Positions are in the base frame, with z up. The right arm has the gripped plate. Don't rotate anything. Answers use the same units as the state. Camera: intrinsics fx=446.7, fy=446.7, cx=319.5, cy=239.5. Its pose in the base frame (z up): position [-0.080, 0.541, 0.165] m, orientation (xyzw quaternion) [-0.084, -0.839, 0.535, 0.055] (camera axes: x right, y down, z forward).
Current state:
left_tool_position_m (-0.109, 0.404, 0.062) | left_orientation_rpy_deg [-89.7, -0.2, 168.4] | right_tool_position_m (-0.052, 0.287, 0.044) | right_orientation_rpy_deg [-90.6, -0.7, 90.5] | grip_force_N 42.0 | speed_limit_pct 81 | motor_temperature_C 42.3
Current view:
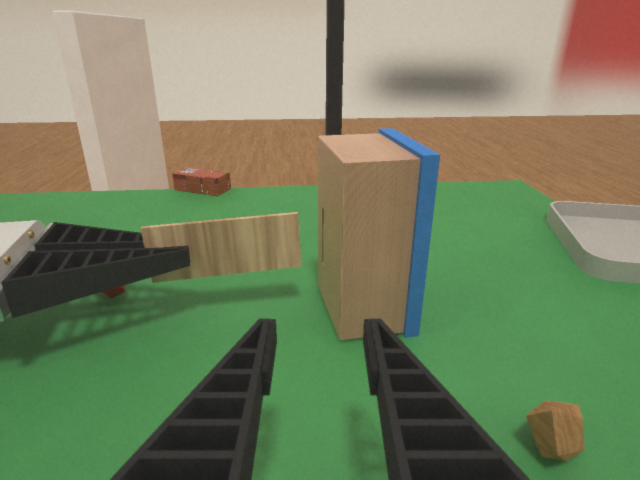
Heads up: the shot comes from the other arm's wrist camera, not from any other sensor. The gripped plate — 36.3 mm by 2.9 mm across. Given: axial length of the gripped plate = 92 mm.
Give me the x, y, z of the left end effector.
(-0.109, 0.404, 0.062)
